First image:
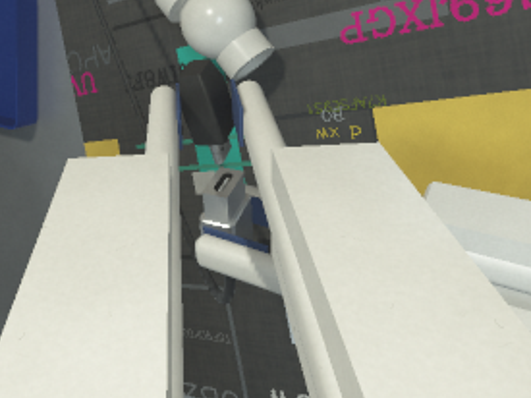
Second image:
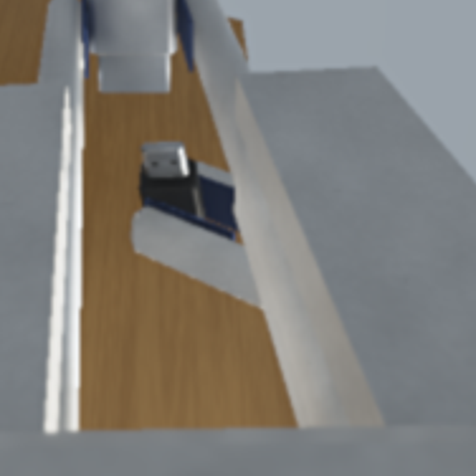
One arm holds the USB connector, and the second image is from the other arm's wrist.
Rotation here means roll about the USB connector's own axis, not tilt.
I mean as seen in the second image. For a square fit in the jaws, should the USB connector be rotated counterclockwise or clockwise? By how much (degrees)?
clockwise, 24°
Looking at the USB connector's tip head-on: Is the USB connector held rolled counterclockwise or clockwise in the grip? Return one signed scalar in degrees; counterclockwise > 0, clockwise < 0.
24
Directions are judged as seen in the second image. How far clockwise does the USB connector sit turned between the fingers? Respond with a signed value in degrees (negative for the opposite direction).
-24
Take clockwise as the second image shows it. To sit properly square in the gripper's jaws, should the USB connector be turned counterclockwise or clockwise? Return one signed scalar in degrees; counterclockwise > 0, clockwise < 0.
-24
